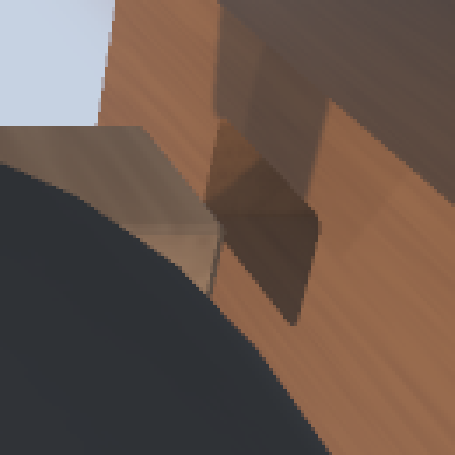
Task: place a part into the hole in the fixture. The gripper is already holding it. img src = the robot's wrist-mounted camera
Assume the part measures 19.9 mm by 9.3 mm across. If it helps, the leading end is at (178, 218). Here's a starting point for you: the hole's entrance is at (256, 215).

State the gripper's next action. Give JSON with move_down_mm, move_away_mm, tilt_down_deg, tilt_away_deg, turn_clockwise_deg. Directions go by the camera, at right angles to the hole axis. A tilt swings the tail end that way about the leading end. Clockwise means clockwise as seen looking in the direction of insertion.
{"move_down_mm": -0.2, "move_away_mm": -0.2, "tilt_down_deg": 0, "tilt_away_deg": 0, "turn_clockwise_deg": 0}
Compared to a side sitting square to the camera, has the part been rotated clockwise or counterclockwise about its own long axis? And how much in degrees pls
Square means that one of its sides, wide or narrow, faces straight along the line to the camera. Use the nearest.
28° clockwise
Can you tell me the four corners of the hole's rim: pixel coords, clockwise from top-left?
(221, 112), (323, 219), (295, 332), (201, 212)
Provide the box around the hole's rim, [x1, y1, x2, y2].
[201, 112, 323, 332]
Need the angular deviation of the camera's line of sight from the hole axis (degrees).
66
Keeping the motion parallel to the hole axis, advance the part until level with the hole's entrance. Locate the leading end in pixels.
(255, 217)
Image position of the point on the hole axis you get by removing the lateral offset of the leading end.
(179, 216)
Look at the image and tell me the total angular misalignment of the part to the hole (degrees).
0
